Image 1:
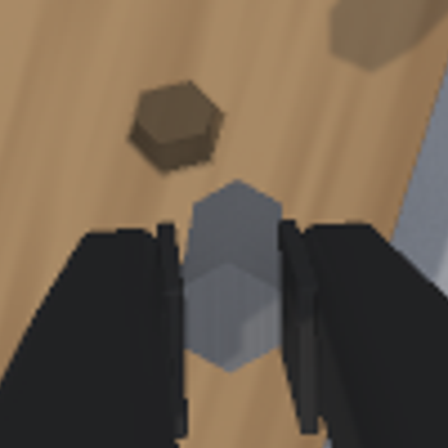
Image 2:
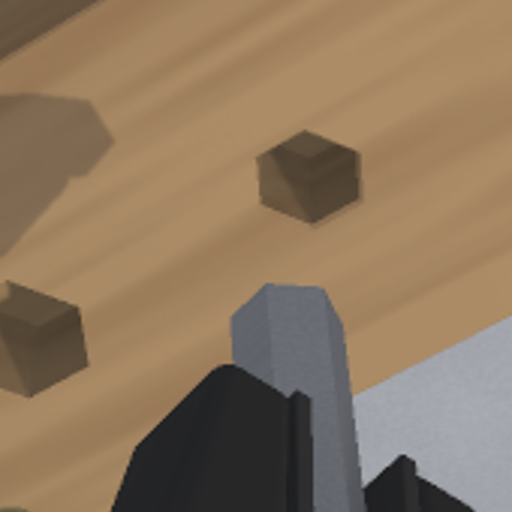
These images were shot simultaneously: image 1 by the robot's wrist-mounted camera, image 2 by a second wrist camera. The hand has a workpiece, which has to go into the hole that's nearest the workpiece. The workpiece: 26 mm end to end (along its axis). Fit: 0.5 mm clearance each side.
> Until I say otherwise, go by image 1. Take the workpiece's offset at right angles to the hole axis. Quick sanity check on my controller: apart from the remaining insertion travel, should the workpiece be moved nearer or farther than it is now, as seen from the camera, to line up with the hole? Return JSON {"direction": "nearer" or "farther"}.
{"direction": "nearer"}

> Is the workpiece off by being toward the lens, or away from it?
Away from the lens, 3 mm.

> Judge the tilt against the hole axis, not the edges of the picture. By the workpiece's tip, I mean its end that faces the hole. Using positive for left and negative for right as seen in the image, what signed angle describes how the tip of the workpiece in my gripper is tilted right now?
-6°

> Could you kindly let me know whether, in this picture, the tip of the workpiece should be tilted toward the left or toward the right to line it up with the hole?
The tip should be tilted toward the left.

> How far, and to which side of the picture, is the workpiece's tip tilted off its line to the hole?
6° to the right

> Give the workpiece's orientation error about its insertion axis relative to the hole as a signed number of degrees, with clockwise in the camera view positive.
-17°

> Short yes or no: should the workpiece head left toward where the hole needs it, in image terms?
Yes

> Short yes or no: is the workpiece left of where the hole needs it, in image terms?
No

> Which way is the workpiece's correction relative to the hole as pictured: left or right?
Left

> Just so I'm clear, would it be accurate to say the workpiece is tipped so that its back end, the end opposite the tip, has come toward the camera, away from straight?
Yes

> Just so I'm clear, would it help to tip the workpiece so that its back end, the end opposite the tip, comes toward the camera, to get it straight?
No

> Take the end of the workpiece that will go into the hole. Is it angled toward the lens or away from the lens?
Away from the lens
